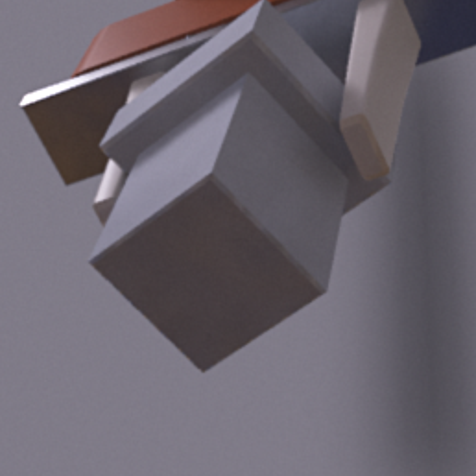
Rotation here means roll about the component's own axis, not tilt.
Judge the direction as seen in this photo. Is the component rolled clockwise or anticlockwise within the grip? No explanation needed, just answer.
anticlockwise
